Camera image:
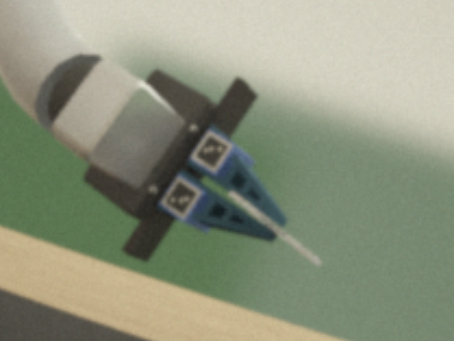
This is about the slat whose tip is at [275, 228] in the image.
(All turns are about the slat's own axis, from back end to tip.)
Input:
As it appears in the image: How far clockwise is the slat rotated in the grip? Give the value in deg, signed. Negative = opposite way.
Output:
4

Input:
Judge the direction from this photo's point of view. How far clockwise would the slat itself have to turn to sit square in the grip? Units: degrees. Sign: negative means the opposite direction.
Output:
-4

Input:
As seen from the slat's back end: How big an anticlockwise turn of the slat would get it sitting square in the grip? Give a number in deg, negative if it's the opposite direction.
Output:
-4

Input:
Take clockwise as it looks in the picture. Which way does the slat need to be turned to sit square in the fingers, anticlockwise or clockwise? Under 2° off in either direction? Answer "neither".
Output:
anticlockwise
